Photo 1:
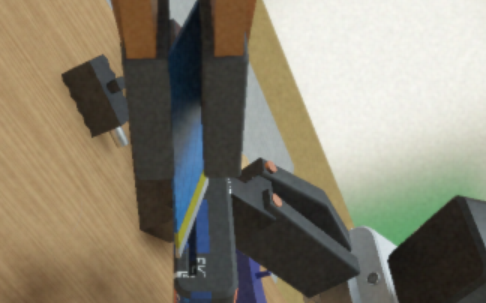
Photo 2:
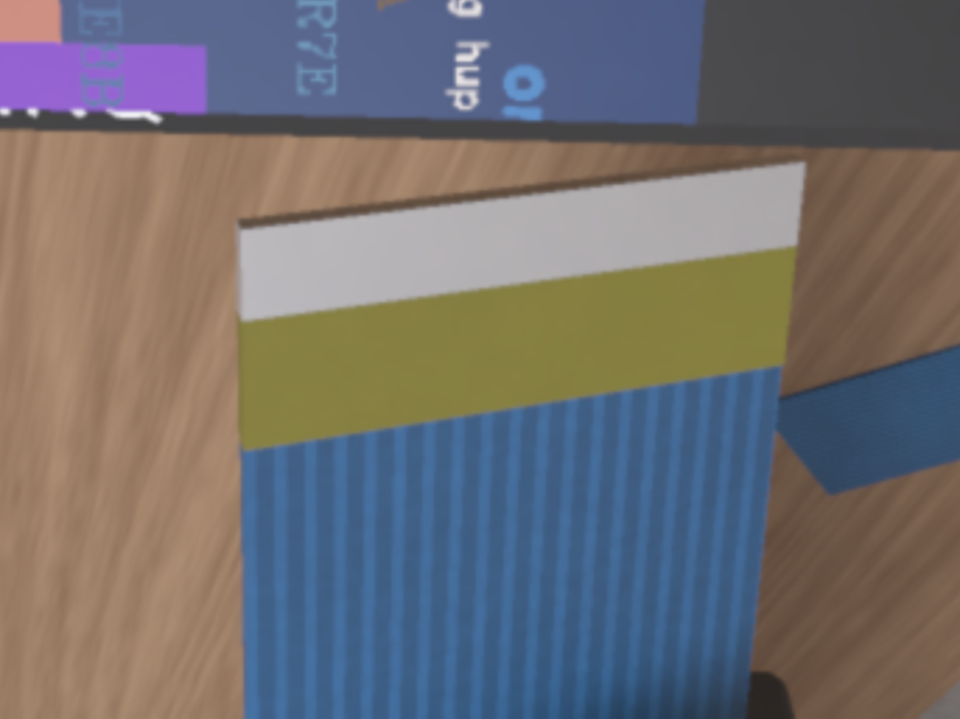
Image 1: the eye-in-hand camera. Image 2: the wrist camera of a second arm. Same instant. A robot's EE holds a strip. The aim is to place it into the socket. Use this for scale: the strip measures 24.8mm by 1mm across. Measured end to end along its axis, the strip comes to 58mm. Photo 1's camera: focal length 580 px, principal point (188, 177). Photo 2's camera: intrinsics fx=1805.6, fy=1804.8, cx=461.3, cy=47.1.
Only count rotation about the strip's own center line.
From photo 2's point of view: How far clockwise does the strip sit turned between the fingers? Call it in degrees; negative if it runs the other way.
-18

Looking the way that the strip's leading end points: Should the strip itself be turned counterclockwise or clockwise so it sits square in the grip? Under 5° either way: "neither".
counterclockwise

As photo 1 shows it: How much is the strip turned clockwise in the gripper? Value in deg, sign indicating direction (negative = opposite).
+18
